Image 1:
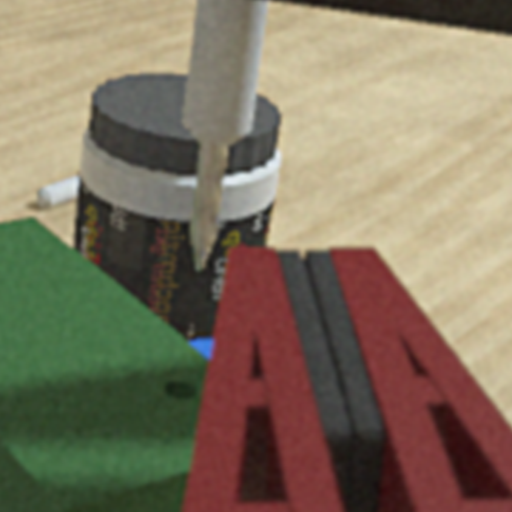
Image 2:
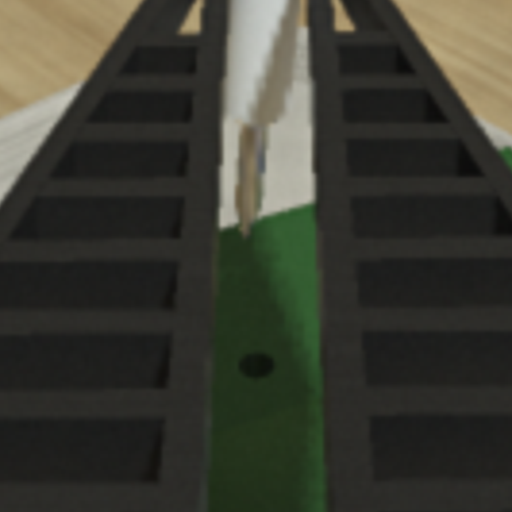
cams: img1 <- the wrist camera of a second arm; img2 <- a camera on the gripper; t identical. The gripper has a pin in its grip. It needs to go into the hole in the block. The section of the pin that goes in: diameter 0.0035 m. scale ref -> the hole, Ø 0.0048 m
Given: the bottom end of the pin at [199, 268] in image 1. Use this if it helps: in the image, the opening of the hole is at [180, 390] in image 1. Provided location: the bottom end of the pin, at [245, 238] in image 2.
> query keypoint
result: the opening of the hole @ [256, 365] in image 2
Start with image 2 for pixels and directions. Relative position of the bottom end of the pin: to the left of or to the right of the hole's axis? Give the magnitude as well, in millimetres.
left, 1.4 mm

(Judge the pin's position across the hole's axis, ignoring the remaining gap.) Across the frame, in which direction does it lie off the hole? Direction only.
left

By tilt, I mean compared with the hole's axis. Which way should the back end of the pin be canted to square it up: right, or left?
It should be canted left.

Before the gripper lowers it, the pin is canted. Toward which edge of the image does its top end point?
Right
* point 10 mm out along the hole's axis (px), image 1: [188, 327]
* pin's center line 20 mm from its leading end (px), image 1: [216, 124]
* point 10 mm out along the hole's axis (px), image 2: [256, 302]
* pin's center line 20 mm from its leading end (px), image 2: [255, 103]
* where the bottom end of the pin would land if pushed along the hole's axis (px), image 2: [245, 364]
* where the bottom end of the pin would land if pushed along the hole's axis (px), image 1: [181, 395]
